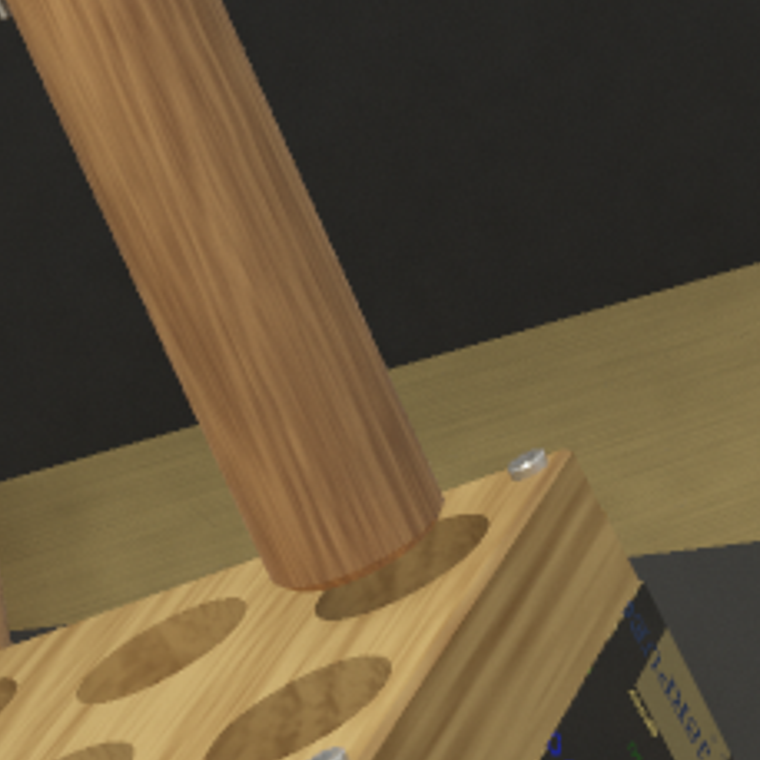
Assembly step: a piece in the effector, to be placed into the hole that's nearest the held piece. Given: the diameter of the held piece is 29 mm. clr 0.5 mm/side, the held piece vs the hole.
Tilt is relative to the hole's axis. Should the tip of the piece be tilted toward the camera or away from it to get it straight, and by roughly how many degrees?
Toward the camera, 2°
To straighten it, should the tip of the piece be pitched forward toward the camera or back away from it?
The tip should be pitched forward toward the camera.
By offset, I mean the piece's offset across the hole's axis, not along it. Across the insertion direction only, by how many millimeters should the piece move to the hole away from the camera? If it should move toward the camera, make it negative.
+5.9 mm
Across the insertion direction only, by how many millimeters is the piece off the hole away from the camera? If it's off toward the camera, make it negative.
-5.9 mm
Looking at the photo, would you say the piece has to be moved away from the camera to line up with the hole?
Yes
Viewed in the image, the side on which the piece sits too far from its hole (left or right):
Left
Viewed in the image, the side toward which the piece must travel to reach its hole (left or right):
Right
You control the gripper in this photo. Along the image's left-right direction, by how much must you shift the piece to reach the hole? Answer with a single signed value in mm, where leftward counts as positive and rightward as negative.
-4.1 mm
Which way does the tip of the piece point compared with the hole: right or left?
Left
